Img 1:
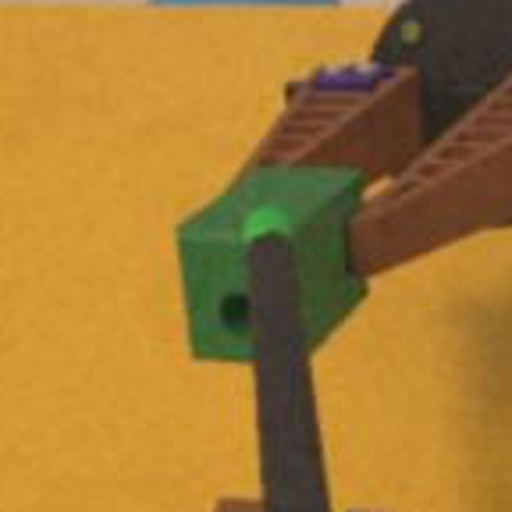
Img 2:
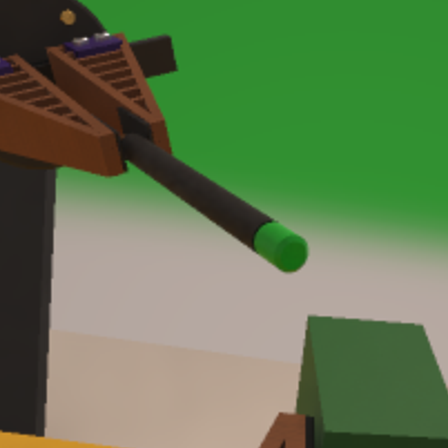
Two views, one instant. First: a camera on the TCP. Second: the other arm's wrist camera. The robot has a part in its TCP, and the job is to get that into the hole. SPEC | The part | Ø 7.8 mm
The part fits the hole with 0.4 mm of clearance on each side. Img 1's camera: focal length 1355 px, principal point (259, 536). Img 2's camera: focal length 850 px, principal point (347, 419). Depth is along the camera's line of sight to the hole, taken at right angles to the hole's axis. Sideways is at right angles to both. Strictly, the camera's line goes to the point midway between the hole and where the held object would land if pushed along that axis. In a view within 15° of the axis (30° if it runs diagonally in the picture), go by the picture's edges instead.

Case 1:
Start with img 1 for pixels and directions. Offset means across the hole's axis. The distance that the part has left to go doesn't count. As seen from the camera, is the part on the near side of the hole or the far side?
near

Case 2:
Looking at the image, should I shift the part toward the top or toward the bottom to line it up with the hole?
Shift it toward the bottom of the image.

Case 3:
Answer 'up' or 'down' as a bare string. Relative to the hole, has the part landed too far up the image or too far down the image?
up

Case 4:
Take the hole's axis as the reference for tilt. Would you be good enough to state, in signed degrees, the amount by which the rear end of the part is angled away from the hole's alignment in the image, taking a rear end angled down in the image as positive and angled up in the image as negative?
+19°

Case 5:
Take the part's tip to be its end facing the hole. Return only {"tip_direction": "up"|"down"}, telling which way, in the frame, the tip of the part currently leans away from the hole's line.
{"tip_direction": "up"}

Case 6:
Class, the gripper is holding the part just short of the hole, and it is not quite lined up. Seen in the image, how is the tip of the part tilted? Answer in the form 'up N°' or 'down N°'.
up 19°

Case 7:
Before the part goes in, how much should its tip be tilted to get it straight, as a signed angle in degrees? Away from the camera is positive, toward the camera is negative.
-17°

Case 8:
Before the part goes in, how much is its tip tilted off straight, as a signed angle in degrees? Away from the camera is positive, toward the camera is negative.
+17°

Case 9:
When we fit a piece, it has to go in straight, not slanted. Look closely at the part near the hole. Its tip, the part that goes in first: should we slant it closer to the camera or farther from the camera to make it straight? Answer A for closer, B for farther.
A
